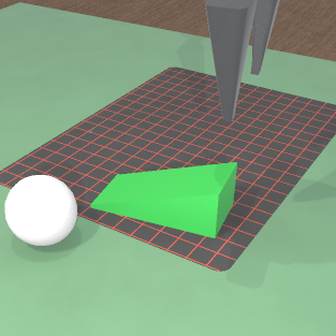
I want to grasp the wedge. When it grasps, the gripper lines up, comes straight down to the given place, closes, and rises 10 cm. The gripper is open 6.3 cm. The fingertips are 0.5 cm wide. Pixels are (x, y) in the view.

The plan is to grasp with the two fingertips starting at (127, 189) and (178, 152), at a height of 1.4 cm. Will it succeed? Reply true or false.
false
